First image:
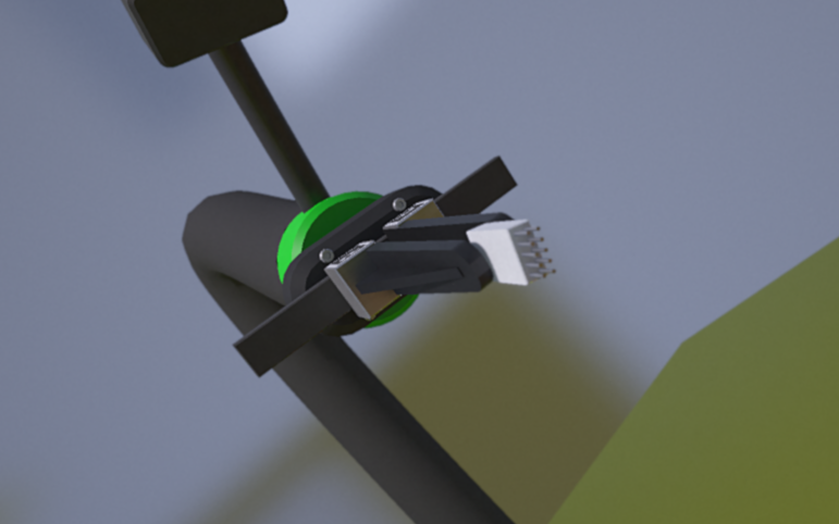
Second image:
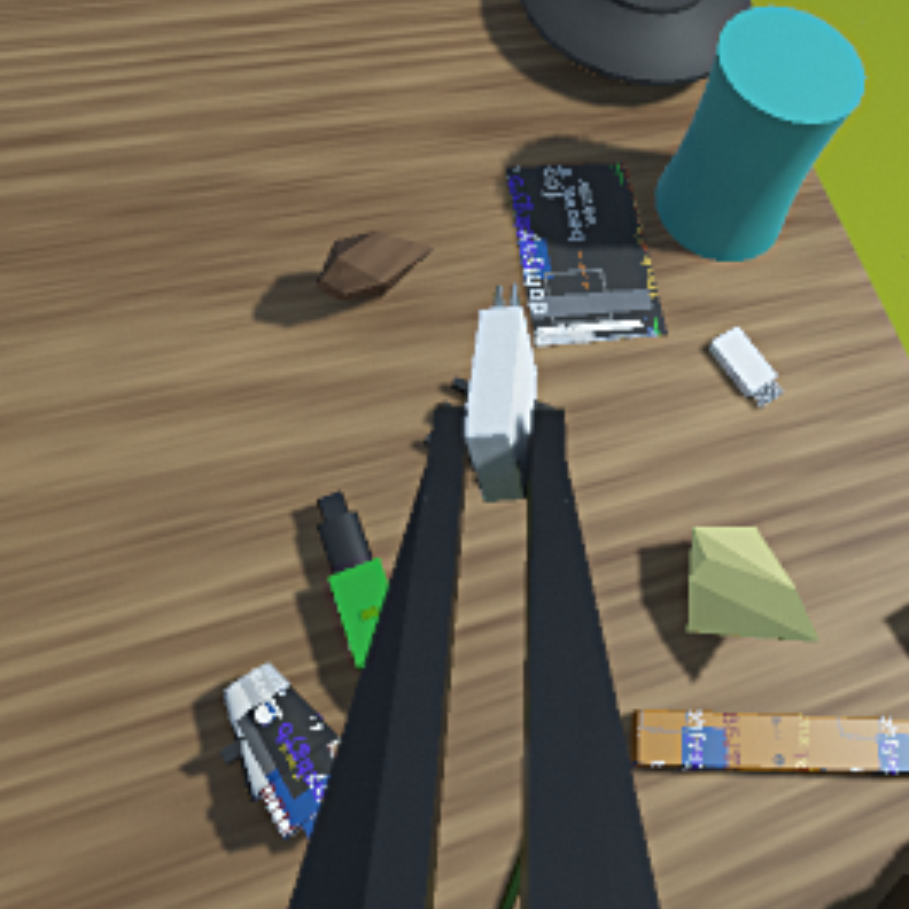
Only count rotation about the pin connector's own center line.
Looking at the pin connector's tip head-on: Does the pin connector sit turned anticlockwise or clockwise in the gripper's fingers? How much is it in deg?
13° clockwise
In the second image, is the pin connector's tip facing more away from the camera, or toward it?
away
